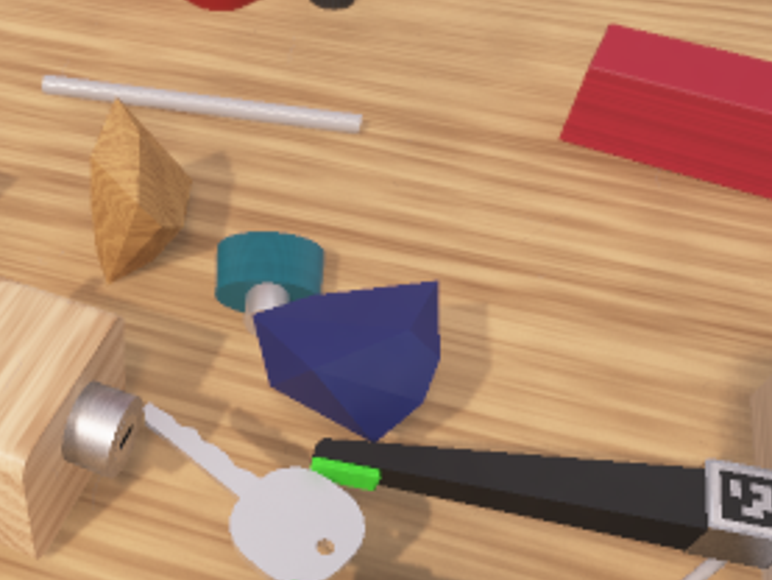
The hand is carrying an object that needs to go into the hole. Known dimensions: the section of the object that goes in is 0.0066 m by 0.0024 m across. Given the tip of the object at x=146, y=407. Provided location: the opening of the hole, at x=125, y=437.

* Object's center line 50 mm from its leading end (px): x=306, y=535
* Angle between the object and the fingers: 32°
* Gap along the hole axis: 3 mm
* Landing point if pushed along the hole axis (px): x=136, y=403
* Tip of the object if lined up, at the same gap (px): x=135, y=441
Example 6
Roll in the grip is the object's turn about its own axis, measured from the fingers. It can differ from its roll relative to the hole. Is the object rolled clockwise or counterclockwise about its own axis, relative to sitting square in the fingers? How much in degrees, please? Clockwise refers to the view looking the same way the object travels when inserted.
Can't tell exactly from this view: probably between 38° clockwise and 10° counterclockwise. I'd look again from closer, or from another side.
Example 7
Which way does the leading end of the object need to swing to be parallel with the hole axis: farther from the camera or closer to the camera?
Closer
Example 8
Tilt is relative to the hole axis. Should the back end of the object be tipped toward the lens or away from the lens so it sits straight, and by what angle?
Away from the lens, 13°
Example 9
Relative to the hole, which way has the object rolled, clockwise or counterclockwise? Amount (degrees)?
Unclear from this view: probably between 14° clockwise and 34° counterclockwise. A closer look or another angle would help.
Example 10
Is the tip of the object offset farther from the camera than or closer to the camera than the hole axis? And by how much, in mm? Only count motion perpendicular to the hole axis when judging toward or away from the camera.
Hard to tell from this view: probably between 6 mm closer and 6 mm farther. A closer look or another angle would help.
